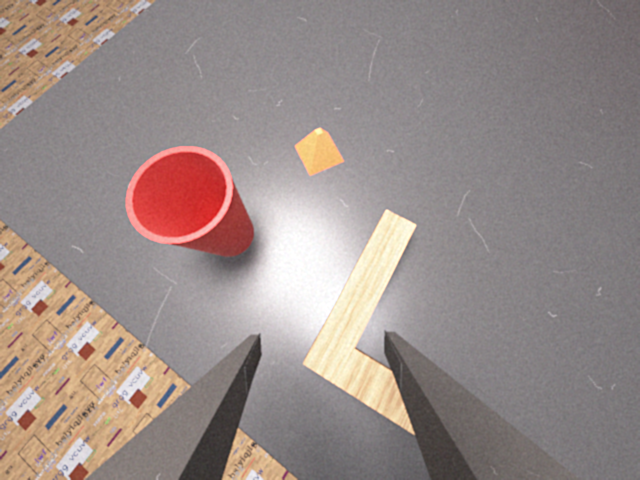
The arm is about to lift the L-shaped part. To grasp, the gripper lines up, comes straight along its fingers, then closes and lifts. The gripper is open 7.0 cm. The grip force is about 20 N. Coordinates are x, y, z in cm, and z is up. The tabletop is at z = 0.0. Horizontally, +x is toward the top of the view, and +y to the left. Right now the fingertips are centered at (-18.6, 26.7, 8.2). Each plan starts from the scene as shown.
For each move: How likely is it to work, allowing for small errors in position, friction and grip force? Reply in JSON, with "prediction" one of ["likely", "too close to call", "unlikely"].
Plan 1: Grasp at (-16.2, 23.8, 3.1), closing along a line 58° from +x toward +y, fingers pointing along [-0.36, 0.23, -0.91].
{"prediction": "unlikely"}
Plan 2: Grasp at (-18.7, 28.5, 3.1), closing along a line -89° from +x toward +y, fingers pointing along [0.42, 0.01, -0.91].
{"prediction": "unlikely"}
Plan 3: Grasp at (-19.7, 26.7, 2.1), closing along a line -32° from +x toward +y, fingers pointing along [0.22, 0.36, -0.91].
{"prediction": "unlikely"}
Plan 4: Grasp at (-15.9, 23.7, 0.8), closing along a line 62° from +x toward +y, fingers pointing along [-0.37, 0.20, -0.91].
{"prediction": "likely"}
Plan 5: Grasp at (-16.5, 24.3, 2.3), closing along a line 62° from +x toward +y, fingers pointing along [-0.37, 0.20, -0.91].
{"prediction": "too close to call"}
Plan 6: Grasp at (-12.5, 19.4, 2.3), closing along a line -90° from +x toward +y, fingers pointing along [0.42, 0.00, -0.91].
{"prediction": "unlikely"}
